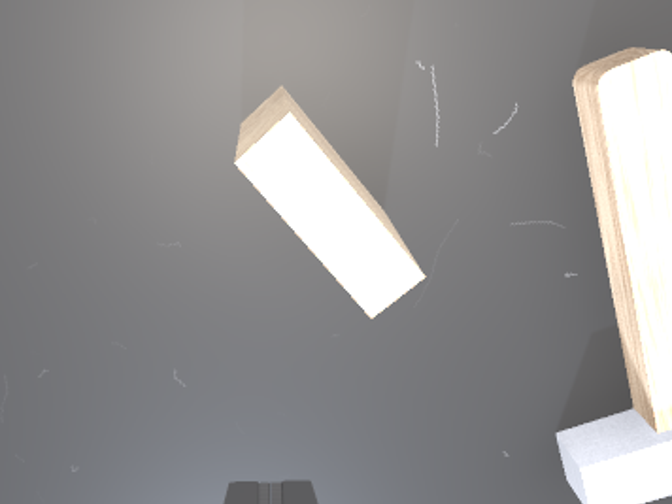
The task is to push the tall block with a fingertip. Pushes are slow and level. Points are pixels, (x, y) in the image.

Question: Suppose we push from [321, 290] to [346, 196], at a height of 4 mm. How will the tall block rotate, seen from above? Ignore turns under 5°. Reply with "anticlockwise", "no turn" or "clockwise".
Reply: anticlockwise
